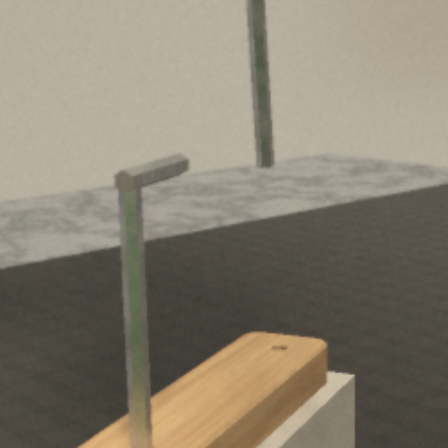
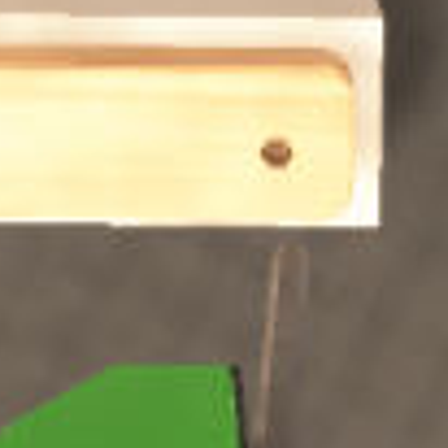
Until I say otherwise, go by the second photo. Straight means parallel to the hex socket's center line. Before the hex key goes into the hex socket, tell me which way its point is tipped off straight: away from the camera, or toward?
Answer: Away
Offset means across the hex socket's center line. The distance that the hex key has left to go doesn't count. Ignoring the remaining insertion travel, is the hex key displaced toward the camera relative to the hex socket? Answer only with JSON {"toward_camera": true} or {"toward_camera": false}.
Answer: {"toward_camera": true}
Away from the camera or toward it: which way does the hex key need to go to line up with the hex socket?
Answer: away
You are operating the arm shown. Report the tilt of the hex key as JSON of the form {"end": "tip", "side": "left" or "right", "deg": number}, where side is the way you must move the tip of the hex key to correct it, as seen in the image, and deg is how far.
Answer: {"end": "tip", "side": "left", "deg": 3.1}
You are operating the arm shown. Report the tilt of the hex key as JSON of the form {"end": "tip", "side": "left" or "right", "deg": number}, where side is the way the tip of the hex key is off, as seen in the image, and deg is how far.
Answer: {"end": "tip", "side": "right", "deg": 3.1}
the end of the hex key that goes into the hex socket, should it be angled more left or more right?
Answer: left
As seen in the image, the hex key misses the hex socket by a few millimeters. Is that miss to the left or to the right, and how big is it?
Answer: To the right, 0.7 mm
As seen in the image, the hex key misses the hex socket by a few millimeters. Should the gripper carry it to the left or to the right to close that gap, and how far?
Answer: To the left, 0.7 mm
